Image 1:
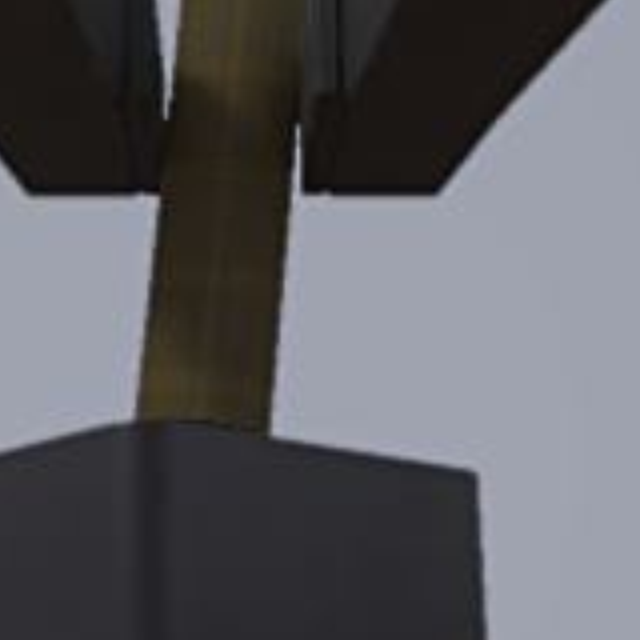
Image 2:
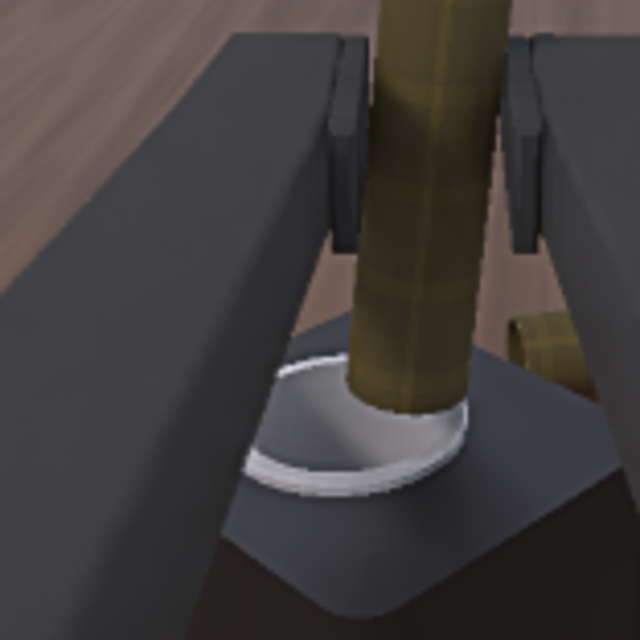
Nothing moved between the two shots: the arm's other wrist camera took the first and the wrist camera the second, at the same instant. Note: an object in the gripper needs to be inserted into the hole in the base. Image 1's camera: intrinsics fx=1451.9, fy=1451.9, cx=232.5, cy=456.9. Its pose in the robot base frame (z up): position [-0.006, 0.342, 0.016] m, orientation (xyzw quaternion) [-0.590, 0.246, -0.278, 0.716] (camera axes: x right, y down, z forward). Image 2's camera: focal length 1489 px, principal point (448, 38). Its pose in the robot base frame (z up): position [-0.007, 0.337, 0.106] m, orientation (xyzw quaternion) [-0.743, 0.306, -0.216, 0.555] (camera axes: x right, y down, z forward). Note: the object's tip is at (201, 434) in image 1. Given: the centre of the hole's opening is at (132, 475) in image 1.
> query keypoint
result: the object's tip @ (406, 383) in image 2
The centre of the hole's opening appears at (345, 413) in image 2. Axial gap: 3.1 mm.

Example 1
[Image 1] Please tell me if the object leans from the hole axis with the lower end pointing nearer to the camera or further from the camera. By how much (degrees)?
1° nearer
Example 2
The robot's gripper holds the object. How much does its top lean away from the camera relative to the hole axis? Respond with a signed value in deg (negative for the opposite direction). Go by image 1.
+1
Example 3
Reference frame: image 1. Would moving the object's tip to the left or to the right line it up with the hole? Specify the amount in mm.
5.5 mm left
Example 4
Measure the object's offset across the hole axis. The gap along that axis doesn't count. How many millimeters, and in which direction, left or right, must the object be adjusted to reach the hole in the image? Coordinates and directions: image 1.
5.5 mm, left
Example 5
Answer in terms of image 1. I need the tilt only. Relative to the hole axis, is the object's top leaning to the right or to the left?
Right
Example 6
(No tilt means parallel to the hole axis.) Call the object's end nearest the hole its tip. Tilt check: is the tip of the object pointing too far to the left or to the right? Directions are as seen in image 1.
left
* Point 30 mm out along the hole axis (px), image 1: (128, 118)
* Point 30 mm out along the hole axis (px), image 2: (332, 97)
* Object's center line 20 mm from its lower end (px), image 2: (428, 173)
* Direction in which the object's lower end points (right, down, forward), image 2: [-0.10, 0.96, 0.27]
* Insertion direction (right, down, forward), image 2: [0.02, 0.96, 0.29]
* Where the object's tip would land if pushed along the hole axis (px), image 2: (407, 413)
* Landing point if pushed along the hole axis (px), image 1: (202, 472)
